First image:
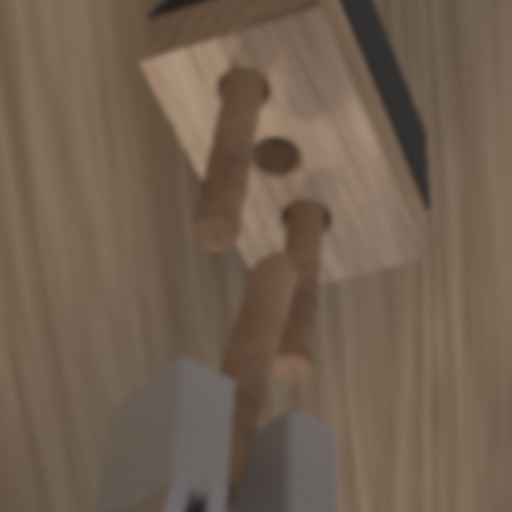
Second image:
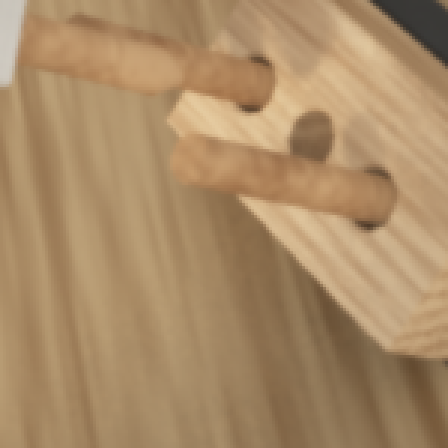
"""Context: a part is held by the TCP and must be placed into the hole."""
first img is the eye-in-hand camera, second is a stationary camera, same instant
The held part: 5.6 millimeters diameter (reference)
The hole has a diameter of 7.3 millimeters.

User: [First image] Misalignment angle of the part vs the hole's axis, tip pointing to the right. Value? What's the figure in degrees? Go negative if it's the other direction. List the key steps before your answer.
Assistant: Tip at (278, 258)
20 mm back along its center line: (247, 363)
If it were straight, that would be at (263, 374)
The difference has a component of 17.3 px to the left
At about 8.95 px/mm, that's 17.3 / 8.95 = 1.9 mm
Its tail end leans asin(1.9 / 20) = 5° that way, so its tip points to the right
Answer: 5
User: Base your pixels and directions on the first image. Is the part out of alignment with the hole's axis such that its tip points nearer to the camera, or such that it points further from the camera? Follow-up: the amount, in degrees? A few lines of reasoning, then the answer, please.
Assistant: Tip at (278, 258)
20 mm back along its center line: (247, 363)
If it were straight, that would be at (263, 374)
The difference has a component of 7.8 px nearer to the camera
At about 5.71 px/mm, that's 7.8 / 5.71 = 1.4 mm
Its tail end leans asin(1.4 / 20) = 4° that way, so its tip points further from the camera
Answer: Further, 4 deg
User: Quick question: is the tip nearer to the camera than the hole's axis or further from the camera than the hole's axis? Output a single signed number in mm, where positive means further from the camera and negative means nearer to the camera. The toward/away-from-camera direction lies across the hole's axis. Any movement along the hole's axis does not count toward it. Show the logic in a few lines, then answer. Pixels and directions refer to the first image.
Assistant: The first image: tip at (278, 258), hole at (275, 158)
The second image: tip at (178, 76), hole at (308, 138)
Let g be the gap along the axis, d the offset away from the first image's camera, and s the offset to the right in the first image
s ≈ 2.2 mm
In the first image it looks 12.7 mm out along the axis: 0.61 g + 0.79 d - 0.01 s = 12.7
In the second image it looks 16.1 mm out along the axis: 0.66 g - 0.47 d - 0.58 s = 16.1
Solving: g = 24.4 mm, d = -2.7 mm
Answer: -2.7
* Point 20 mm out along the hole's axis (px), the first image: (263, 248)
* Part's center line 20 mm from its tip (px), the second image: (36, 41)
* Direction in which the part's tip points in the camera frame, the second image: [0.78, 0.23, 0.59]
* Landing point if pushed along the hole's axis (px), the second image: (314, 112)
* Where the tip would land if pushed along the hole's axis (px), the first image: (292, 145)
